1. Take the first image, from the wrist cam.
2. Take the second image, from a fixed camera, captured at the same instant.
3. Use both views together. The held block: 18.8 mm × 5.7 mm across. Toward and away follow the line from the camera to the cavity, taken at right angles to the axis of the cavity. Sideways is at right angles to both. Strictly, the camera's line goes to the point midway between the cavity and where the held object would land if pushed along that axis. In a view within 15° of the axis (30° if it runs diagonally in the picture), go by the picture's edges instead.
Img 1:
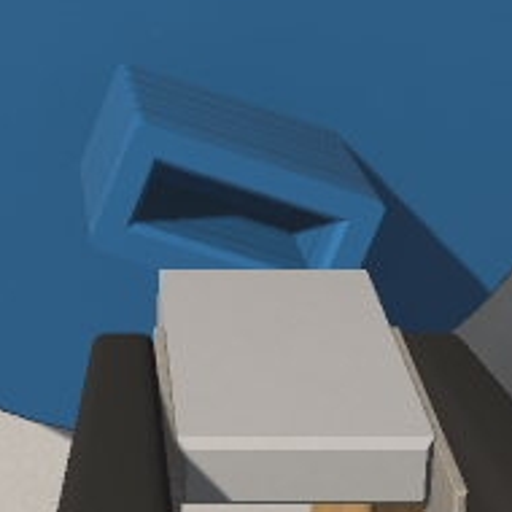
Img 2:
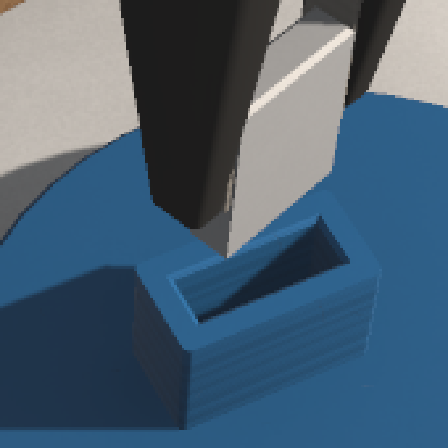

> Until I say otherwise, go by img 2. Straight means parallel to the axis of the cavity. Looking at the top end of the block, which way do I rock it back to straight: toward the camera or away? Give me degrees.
Toward the camera, 4°
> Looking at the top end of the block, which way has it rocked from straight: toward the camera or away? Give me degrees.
Away from the camera, 4°
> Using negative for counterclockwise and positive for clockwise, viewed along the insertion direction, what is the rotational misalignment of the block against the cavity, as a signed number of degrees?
-20°
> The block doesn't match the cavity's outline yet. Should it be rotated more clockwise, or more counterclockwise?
It should be rotated more clockwise.
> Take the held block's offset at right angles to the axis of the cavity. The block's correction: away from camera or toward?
Toward the camera.
